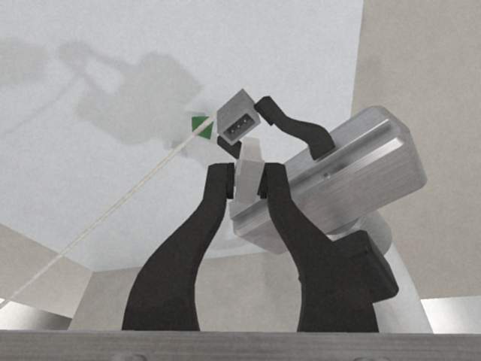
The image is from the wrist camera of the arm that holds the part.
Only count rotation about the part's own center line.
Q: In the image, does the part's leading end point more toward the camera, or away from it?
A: away
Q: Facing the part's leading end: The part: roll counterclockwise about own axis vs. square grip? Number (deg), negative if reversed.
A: 11
